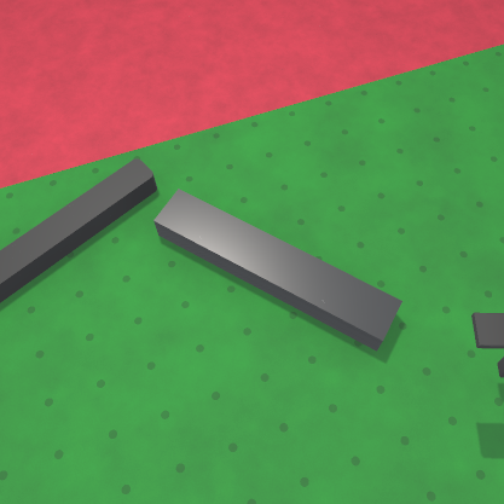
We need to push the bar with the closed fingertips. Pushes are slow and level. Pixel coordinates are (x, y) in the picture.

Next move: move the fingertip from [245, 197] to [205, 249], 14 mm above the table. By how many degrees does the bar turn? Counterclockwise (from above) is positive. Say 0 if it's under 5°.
20
